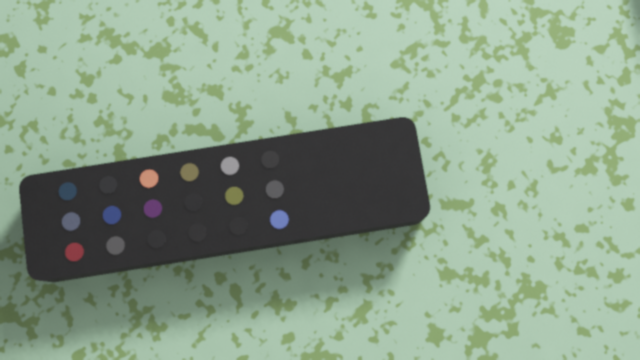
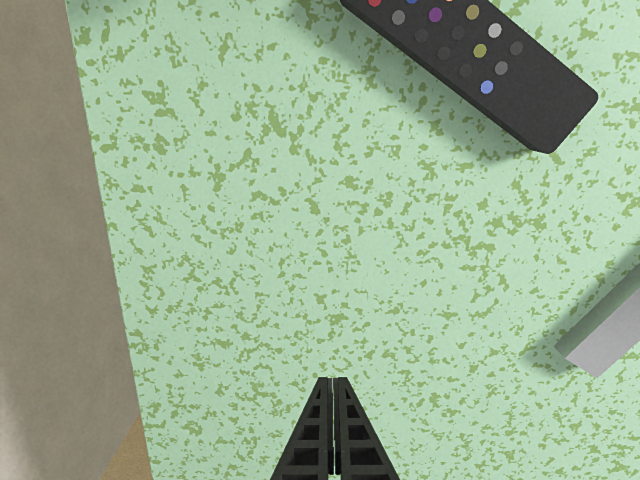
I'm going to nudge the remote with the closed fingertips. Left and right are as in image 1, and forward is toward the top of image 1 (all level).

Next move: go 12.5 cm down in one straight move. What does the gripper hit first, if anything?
Nothing
